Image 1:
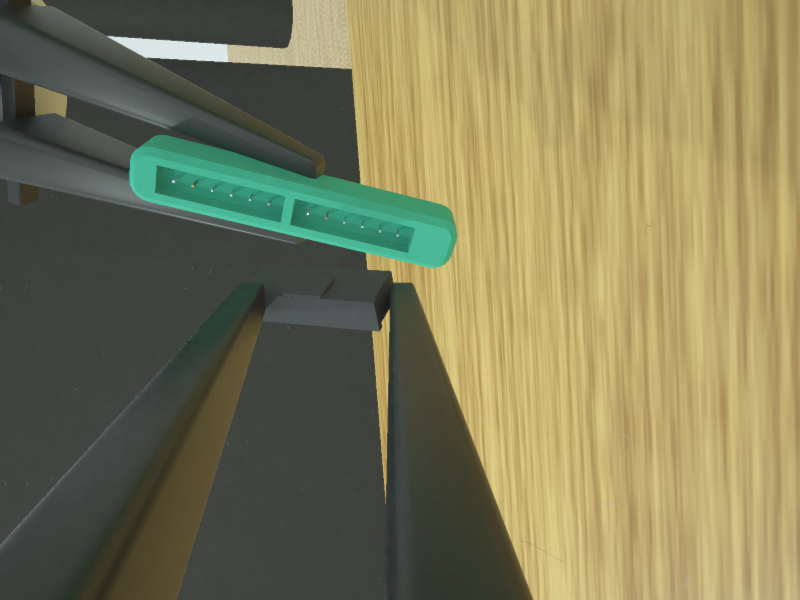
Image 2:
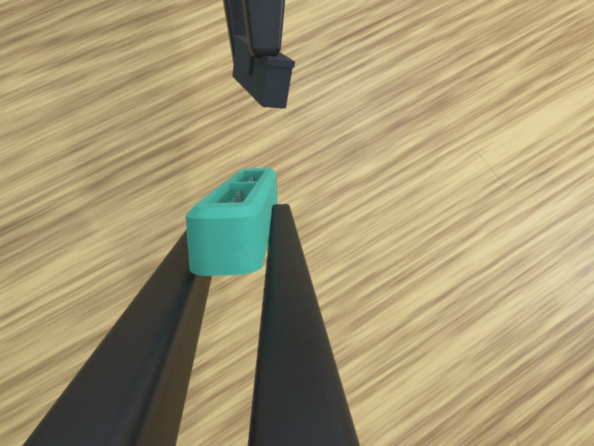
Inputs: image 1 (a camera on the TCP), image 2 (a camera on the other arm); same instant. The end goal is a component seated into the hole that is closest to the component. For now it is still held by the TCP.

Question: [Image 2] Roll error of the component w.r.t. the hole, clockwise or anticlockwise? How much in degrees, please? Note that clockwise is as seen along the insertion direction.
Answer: Anticlockwise, 23 degrees

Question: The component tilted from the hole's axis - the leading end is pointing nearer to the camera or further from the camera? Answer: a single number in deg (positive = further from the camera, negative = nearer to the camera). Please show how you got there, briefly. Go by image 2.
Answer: If it were straight, the component would be seen about 94° from end-on
It's seen about 77° from end-on
Its back end leans 94 - 77 = 17° nearer to the camera, so its leading end points further from the camera
=> +17

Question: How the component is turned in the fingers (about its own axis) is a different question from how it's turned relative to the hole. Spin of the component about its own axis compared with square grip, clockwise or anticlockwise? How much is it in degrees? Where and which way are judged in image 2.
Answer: Anticlockwise, 9 degrees

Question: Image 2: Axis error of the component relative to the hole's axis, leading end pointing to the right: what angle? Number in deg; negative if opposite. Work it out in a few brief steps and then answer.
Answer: Leading end at (256, 91)
10 mm back along its center line: (260, 63)
If it were straight, that would be at (255, 62)
The difference has a component of 4.7 px to the right
At about 2.81 px/mm, that's 4.7 / 2.81 = 1.7 mm
Its back end leans asin(1.7 / 10) = 10° that way, so its leading end points to the left
=> -10

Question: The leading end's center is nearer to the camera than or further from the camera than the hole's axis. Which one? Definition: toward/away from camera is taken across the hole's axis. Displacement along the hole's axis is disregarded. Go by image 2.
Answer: Nearer

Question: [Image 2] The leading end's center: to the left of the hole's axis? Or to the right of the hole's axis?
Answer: Right
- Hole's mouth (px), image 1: (352, 226)
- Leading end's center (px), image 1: (329, 279)
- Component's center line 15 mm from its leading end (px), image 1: (306, 310)
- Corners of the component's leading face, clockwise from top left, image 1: (266, 264), (391, 270), (396, 296), (274, 288)
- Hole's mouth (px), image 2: (250, 175)
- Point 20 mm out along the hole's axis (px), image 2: (247, 122)
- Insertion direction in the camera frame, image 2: [0.03, 0.98, 0.21]
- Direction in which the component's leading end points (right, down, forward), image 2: [-0.17, 0.86, 0.48]
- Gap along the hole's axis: 30.9 mm
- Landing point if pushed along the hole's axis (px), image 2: (260, 176)
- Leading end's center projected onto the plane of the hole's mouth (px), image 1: (338, 235)

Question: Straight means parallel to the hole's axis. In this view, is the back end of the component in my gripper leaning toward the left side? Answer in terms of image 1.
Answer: Yes

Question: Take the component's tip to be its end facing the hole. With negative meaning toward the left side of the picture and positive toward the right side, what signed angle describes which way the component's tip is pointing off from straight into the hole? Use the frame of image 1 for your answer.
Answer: +17°
